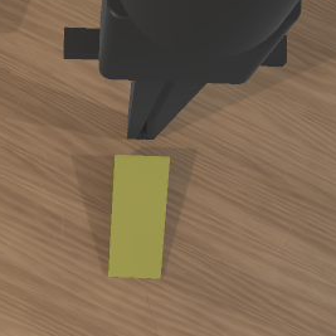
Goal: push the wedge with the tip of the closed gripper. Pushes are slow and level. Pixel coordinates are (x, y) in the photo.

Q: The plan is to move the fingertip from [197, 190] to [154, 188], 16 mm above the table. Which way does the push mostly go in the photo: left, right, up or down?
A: left

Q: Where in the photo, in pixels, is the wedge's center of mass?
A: [137, 204]

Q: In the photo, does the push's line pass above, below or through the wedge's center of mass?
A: Above it

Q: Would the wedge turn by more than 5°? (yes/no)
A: yes
